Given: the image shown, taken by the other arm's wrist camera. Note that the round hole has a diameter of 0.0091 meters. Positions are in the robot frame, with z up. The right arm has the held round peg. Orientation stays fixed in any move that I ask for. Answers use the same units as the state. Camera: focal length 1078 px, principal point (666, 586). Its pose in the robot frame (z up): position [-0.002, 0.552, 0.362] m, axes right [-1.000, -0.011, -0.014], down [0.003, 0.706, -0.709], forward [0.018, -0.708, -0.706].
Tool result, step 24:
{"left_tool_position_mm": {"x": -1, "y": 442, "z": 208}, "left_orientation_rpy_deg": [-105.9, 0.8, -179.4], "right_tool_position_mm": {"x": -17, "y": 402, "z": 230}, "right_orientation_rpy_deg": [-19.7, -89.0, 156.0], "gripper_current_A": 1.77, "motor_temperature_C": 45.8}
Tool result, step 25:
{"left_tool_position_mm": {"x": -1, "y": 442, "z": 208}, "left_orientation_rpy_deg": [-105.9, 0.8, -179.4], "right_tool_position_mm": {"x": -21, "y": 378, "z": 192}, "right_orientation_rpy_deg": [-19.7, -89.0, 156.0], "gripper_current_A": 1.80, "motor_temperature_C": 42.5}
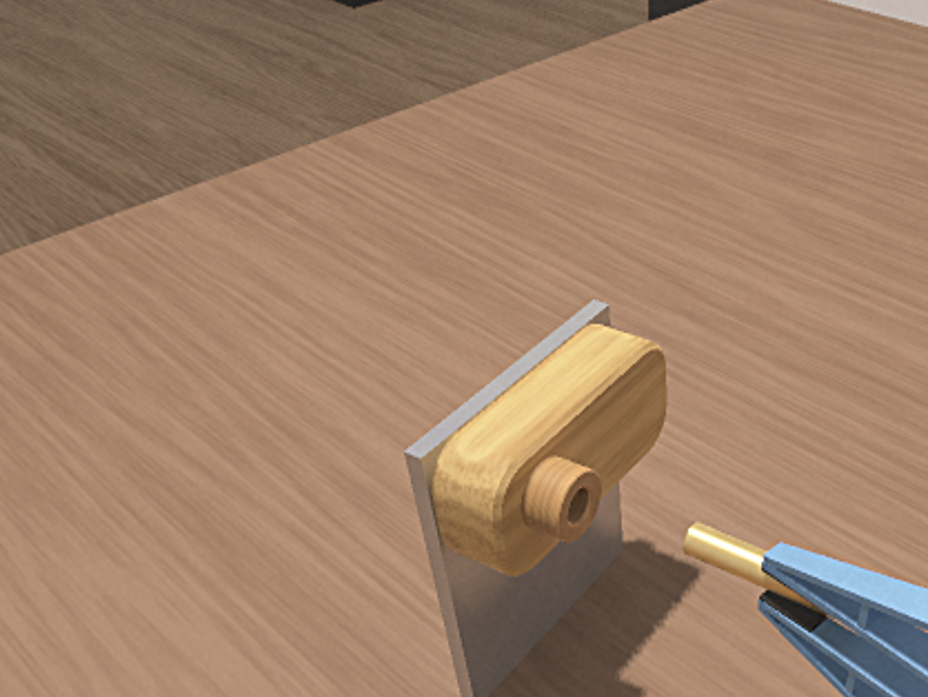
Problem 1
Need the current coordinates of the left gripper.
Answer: {"x": -1, "y": 442, "z": 208}
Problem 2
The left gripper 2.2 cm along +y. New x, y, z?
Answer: {"x": -1, "y": 464, "z": 208}
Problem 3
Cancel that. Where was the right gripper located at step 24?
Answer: {"x": -17, "y": 402, "z": 230}
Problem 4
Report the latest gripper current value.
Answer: 1.80 A
